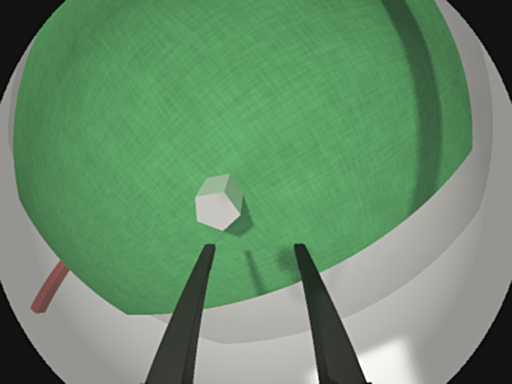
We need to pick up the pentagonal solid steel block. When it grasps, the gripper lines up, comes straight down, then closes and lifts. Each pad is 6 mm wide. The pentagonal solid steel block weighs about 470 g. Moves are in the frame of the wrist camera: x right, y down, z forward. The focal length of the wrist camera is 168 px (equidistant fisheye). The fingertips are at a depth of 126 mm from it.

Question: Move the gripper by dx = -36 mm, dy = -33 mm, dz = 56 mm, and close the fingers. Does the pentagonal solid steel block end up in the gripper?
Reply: Yes

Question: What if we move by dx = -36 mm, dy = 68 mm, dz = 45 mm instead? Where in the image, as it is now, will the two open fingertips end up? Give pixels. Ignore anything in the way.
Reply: (198, 284) and (250, 287)

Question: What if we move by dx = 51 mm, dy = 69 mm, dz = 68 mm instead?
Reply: (270, 279) and (316, 275)

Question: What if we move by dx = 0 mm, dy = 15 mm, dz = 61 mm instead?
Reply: (228, 242) and (282, 241)

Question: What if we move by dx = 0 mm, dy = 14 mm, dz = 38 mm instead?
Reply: (224, 247) and (285, 246)

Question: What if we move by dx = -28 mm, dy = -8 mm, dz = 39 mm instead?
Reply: (197, 225) and (257, 226)

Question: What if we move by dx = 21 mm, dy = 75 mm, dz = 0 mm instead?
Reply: (243, 318) and (308, 314)

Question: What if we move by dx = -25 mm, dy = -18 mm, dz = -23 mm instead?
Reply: (172, 228) and (264, 230)

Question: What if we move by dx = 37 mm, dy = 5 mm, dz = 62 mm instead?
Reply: (260, 233) and (312, 231)
